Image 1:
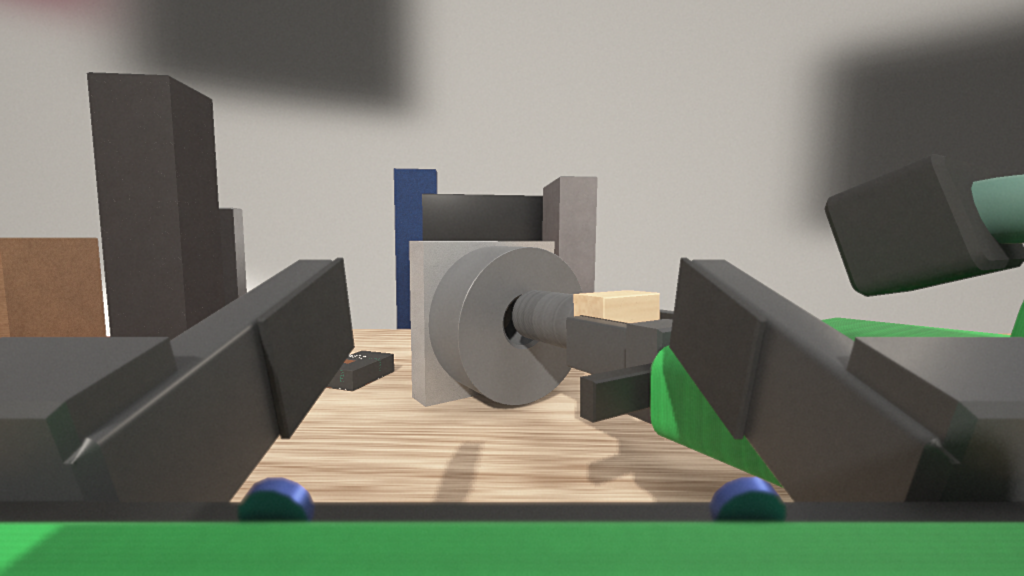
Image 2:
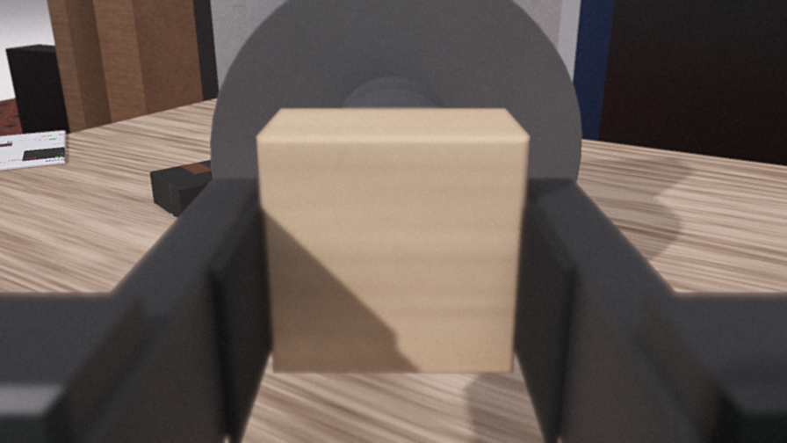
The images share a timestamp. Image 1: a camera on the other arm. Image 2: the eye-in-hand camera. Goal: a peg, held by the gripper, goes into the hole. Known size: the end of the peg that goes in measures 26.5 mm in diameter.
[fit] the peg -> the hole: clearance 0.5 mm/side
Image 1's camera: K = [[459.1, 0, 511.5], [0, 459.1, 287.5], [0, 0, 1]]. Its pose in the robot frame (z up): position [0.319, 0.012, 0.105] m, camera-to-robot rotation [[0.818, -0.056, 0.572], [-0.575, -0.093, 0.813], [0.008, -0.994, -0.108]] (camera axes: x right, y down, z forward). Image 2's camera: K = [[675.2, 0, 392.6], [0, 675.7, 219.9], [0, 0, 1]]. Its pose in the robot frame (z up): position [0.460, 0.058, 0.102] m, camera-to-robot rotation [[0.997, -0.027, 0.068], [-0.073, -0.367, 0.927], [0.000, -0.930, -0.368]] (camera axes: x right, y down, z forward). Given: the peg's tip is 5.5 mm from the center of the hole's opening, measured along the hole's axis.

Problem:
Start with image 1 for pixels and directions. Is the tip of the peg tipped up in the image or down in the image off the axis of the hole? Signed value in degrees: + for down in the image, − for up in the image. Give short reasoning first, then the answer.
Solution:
Tip at [531, 313]
20 mm back along its center line: [553, 318]
If it were straight, that would be at [555, 319]
The difference has a component of 0.6 px up in the image
At about 1.96 px/mm, that's 0.6 / 1.96 = 0.3 mm
Its rear end leans asin(0.3 / 20) = 1° that way, so its tip points down in the image
Final answer: +1

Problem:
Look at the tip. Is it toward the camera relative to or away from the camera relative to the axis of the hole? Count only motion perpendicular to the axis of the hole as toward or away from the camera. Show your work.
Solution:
Image 1: tip at [531, 313], hole at [525, 321]
Image 2: tip at [393, 134], hole at [392, 148]
Let g be the gap along the axis, d the offset away from image 1's camera, and s the offset downward in image 1
s ≈ -4.7 mm
In image 1 it looks 2.1 mm out along the axis: 0.62 g + 0.79 d + 0.01 s = 2.1
In image 2 it looks 1.0 mm across the axis (right is positive): 0.86 d - 0.51 s = 1.0
Solving: g = 5.5 mm, d = -1.6 mm
Final answer: toward

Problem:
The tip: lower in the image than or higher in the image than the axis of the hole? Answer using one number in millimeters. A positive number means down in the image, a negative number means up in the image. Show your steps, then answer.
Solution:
Tip at [531, 313], hole at [525, 321]
Gap along the axis ≈ 5.5 mm
Pushed straight in, it lands at [525, 312]
Its miss has a component of 8.5 px up in the image
Scale that way ≈ 1.8 px/mm
Offset = 8.5 / 1.8 = 4.7 mm
Final answer: -4.7

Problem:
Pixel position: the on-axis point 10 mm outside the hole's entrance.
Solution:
[537, 324]

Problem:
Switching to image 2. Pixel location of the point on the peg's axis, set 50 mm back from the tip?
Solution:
[393, 201]

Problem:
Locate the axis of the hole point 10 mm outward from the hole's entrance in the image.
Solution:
[395, 160]

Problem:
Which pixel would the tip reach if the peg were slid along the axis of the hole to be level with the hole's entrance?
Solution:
[391, 128]

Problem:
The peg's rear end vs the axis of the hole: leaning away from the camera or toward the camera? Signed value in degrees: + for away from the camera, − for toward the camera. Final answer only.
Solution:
-3

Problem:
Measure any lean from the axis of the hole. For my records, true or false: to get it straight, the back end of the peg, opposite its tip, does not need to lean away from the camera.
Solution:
False
